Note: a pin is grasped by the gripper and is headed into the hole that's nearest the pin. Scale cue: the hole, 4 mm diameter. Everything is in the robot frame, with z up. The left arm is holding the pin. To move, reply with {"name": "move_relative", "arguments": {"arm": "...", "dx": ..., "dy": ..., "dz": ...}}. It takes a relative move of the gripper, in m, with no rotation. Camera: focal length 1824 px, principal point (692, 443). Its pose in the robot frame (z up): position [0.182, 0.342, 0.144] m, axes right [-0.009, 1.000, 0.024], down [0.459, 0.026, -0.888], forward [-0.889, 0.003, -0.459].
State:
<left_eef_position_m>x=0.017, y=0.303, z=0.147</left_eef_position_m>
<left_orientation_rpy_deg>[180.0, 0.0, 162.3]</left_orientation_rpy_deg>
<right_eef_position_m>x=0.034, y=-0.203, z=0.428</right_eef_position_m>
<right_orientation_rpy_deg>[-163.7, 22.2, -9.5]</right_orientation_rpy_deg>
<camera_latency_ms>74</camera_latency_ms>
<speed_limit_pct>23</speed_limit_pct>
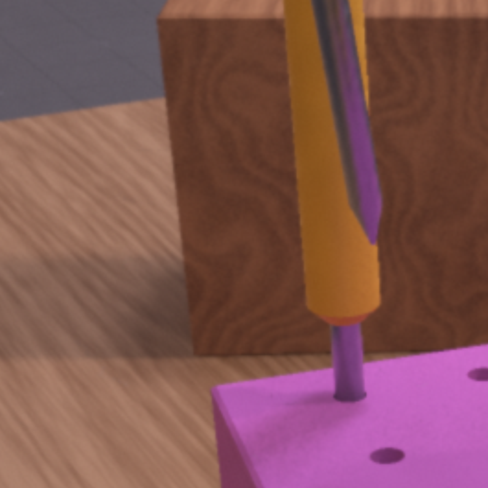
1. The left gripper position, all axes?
x=0.017, y=0.303, z=0.147

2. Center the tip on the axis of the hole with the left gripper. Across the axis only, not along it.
{"name": "move_relative", "arguments": {"arm": "left", "dx": 0.000, "dy": 0.000, "dz": 0.000}}
